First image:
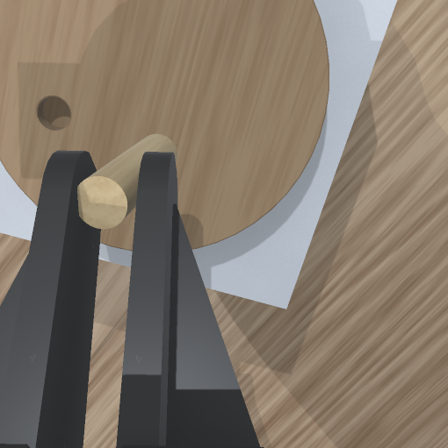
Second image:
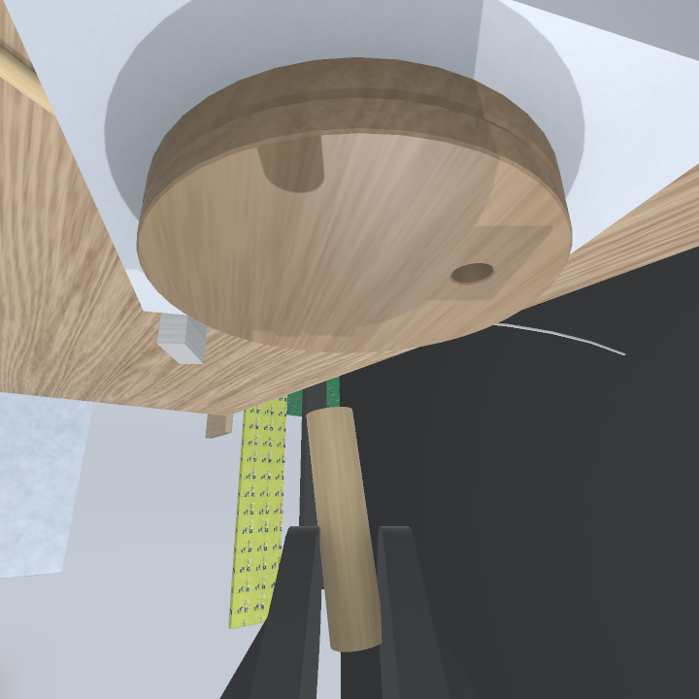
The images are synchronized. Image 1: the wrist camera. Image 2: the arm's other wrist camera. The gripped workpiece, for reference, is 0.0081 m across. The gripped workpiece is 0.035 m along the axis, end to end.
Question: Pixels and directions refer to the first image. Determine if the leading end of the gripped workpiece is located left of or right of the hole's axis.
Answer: Right
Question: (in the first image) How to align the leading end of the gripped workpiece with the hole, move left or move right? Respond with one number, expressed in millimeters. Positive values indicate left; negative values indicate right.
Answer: 29
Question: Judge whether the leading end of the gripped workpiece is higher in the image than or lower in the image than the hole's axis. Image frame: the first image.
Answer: Lower
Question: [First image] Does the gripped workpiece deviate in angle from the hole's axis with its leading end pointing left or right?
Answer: Right
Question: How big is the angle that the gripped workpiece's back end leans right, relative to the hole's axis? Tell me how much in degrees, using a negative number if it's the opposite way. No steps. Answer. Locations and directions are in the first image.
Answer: -7.3
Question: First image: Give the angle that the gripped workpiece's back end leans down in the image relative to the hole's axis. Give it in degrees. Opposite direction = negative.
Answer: 1.2
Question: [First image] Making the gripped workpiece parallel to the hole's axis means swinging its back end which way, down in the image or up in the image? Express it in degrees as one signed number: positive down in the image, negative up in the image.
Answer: -1.2
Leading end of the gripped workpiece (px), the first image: (157, 153)
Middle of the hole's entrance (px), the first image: (53, 113)
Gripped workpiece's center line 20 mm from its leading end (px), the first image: (129, 178)
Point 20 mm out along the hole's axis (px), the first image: (26, 125)
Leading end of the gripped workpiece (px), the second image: (329, 412)
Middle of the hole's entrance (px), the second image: (472, 274)
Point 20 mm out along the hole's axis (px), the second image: (483, 366)
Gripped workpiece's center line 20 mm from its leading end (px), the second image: (344, 535)
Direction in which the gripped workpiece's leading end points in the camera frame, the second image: [-0.14, -0.93, 0.34]
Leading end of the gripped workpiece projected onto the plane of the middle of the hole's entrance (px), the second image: (330, 266)
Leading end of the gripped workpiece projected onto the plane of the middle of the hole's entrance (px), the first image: (171, 131)
